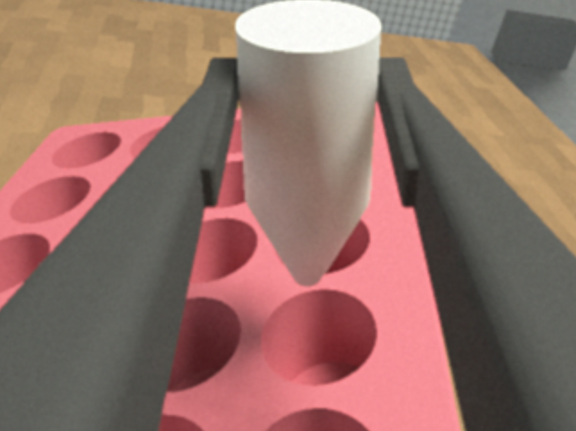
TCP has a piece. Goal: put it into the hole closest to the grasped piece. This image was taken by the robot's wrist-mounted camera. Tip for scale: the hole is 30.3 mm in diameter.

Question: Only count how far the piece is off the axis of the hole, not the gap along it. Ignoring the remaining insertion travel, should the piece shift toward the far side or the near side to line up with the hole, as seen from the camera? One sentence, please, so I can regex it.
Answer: It should shift toward the far side.
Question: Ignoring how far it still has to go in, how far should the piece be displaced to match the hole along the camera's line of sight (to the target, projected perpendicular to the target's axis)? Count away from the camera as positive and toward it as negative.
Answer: +1.4 mm
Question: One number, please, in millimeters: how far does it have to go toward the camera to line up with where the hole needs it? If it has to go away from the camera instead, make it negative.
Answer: -1.4 mm
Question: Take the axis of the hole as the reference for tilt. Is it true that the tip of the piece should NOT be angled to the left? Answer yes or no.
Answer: yes
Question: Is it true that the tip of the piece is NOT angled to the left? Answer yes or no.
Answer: no
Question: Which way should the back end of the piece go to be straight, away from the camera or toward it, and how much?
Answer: Away from the camera, 3 degrees.
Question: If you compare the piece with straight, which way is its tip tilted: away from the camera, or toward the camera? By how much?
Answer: Away from the camera, 3 degrees
